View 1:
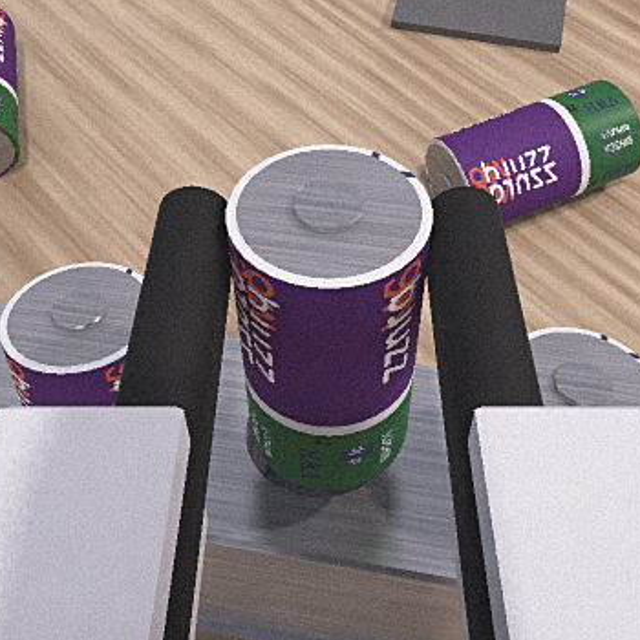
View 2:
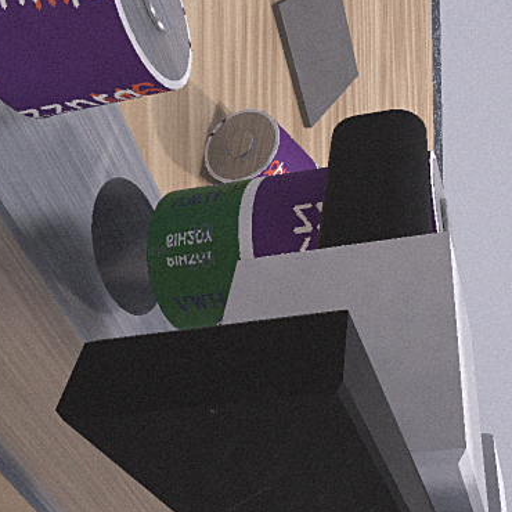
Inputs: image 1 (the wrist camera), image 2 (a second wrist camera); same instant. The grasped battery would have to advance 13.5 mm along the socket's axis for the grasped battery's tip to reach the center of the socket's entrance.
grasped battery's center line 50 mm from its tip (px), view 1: (329, 255)
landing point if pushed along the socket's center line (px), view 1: (327, 456)
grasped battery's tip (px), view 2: (185, 260)
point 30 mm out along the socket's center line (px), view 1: (321, 341)
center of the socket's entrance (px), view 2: (132, 245)

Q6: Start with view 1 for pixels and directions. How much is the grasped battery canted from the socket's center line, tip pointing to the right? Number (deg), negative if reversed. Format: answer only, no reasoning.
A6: 1

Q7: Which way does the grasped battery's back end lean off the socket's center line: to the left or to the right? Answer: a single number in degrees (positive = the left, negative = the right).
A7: 1

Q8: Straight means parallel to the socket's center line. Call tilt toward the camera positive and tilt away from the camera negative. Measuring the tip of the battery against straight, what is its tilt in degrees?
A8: -5°
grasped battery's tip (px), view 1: (329, 417)

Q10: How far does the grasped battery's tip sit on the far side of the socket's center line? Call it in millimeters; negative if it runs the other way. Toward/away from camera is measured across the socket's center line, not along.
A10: -6.5

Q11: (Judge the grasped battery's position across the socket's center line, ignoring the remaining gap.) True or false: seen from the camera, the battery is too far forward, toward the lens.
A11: True
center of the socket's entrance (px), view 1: (319, 431)
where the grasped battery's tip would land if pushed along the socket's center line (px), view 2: (129, 271)
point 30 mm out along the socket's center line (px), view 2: (253, 222)
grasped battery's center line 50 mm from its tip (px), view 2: (395, 231)
